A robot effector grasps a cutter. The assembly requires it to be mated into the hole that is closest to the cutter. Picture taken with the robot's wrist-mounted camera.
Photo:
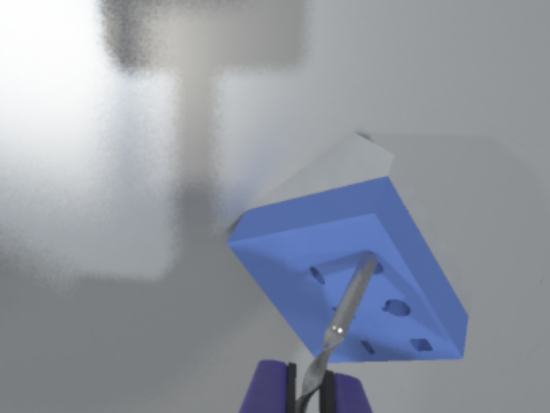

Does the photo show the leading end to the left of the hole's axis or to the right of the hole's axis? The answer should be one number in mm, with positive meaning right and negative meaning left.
-1.3

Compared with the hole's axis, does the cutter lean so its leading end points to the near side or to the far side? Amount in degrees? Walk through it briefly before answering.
If it were straight, the cutter would be seen about 49° from end-on
It's seen about 48° from end-on
Its back end leans 49 - 48 = 1° to the near side, so its leading end points to the far side
Answer: Far side, 1 degree

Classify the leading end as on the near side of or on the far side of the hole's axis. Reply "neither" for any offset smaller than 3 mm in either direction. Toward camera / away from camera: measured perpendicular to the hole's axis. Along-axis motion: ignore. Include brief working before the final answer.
Leading end at (370, 258), hole at (371, 268)
Gap along the axis ≈ 1.3 mm
Pushed straight in, it lands at (371, 255)
Its miss has a component of 12.3 px to the near side
Scale that way ≈ 2.13 px/mm
Offset = 12.3 / 2.13 = 5.8 mm
Answer: Near side

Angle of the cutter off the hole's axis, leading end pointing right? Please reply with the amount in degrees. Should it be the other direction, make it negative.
5

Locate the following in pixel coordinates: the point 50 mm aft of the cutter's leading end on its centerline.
(303, 402)

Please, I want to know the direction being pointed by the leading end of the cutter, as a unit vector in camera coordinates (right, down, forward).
[0.42, -0.54, 0.73]
